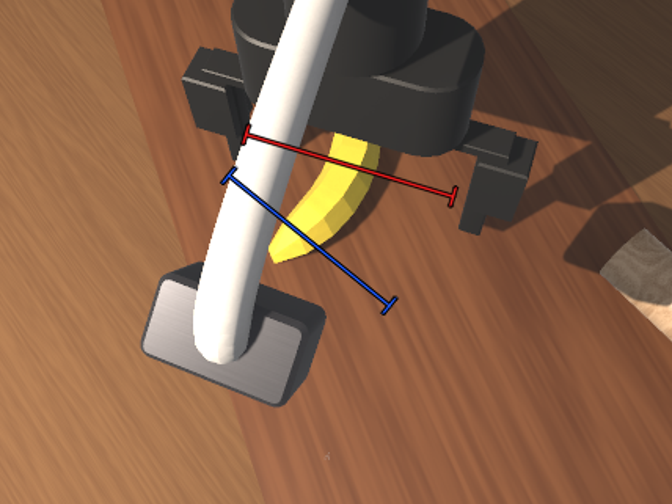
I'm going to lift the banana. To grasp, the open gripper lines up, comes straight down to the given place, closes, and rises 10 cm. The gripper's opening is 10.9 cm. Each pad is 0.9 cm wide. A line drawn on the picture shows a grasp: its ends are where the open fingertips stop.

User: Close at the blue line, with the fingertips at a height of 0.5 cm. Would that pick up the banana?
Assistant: Yes
